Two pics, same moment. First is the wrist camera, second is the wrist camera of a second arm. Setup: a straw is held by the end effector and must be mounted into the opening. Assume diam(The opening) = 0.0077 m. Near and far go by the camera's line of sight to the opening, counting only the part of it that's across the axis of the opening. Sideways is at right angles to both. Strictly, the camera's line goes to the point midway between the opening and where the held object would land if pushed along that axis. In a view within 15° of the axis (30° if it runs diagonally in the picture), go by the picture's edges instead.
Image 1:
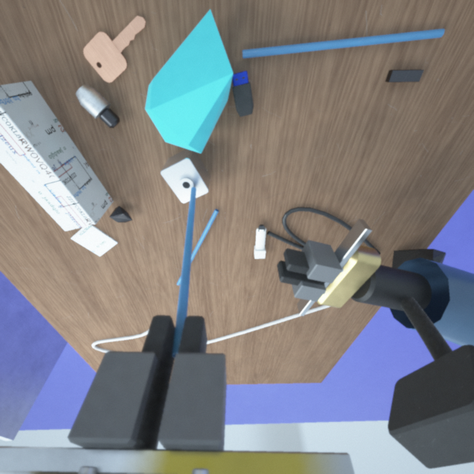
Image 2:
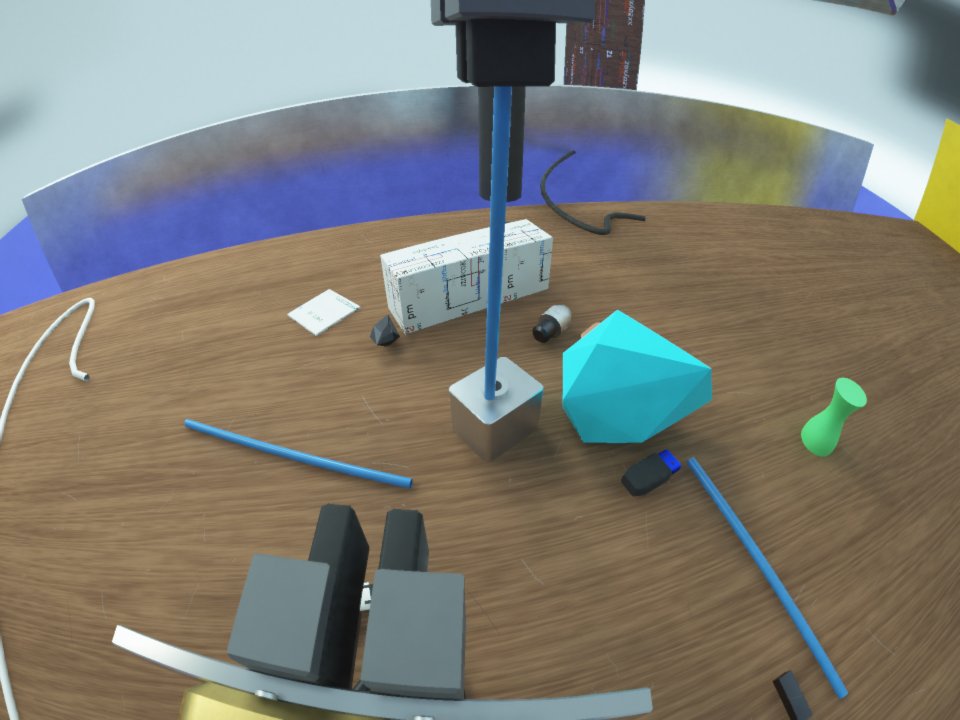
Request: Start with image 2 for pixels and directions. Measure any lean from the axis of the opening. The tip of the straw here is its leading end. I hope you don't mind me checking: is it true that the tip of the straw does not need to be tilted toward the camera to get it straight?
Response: No

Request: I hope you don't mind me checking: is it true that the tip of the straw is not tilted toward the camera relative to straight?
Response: Yes

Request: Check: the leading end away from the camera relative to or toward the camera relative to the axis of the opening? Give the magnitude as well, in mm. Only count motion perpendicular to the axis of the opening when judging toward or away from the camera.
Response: 7.9 mm toward

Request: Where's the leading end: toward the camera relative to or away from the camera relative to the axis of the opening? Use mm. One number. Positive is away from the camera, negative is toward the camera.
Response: -7.9

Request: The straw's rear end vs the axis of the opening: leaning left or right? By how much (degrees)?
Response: 1° right

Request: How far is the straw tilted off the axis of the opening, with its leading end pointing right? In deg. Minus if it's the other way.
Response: -1
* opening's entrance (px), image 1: (186, 185)
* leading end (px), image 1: (193, 189)
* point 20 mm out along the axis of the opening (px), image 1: (183, 195)
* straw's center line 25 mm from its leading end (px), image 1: (192, 202)
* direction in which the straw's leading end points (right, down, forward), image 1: [-0.10, -0.63, 0.77]
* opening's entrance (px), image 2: (494, 385)
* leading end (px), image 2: (489, 396)
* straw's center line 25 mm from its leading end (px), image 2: (491, 362)
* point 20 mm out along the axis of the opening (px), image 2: (495, 356)
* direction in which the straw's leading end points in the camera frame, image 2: [-0.02, 0.69, 0.73]
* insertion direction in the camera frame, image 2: [0.00, 0.74, 0.67]
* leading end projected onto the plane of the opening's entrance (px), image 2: (489, 396)
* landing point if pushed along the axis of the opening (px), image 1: (193, 189)
